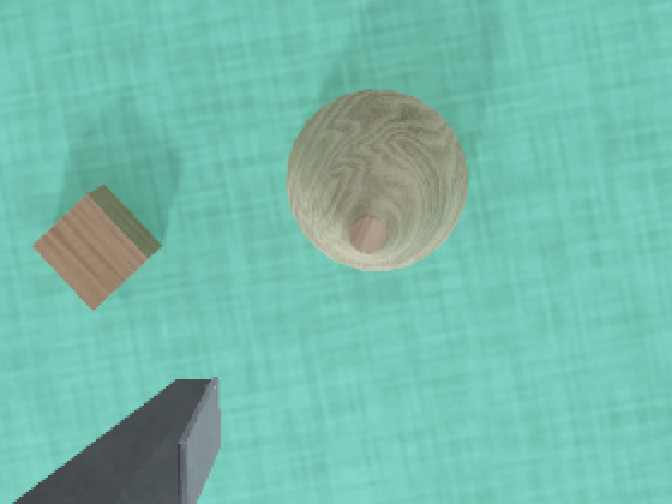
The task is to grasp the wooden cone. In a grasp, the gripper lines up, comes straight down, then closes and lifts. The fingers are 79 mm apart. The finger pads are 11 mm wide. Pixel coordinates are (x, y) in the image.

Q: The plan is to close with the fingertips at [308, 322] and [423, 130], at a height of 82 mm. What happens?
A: It's held firmly, and lifts cleanly.
